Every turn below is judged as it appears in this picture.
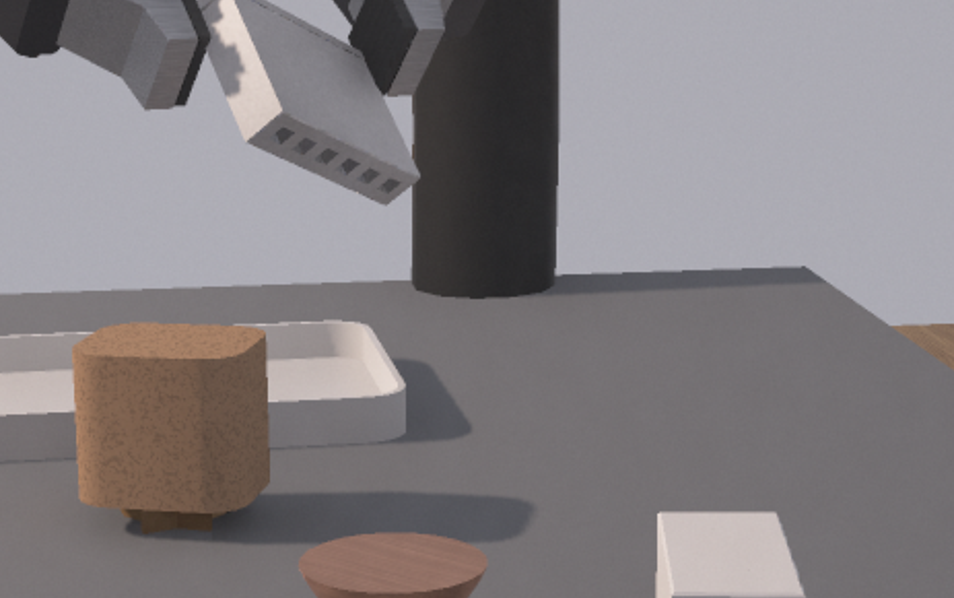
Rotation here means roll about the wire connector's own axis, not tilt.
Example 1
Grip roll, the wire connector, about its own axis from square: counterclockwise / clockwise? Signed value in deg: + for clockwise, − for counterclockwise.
31
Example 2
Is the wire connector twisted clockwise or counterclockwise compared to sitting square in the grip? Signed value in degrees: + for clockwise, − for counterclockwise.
31
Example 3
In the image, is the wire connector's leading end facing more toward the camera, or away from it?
toward
